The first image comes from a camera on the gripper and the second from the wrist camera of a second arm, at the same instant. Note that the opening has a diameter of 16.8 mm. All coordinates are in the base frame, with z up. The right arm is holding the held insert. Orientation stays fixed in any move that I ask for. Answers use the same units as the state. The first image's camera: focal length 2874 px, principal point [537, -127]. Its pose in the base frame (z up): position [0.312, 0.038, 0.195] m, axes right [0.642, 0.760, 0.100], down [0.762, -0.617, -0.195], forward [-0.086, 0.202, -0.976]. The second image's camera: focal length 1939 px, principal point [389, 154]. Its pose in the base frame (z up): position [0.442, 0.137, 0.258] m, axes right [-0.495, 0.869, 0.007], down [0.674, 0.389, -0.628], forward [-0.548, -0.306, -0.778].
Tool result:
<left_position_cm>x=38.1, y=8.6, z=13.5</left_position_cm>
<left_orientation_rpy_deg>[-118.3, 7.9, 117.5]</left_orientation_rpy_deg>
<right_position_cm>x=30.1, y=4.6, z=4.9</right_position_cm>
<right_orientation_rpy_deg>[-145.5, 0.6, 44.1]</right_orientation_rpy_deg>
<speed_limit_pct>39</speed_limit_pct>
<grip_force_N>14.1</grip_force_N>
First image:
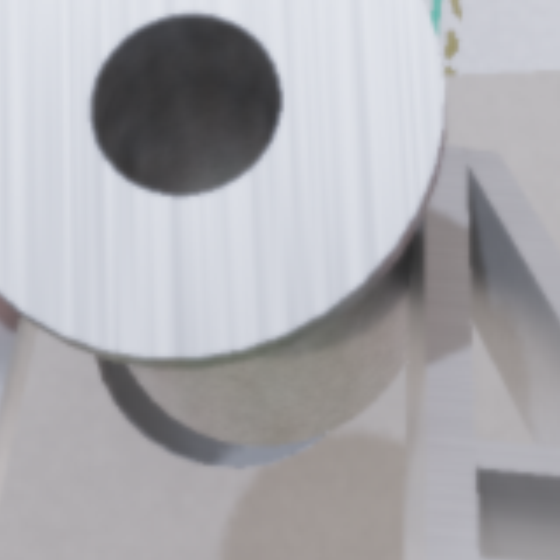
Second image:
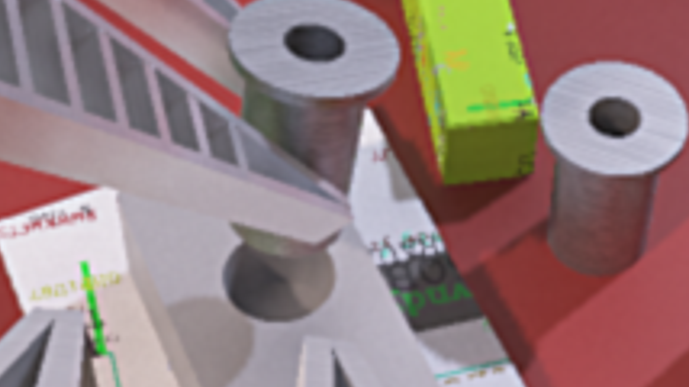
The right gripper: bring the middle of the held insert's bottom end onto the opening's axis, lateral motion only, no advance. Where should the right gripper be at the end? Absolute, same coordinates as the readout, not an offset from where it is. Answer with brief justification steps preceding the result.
Now at x=30.1, y=4.6, z=4.9
Move by x=0.0, y=-0.2, z=0.0
x: 30.1 + 0.0 = 30.1
y: 4.6 - 0.2 = 4.4
z: 4.9 + 0.0 = 4.9
Answer: x=30.1, y=4.4, z=4.9

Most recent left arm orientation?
[-118.3, 7.9, 117.5]
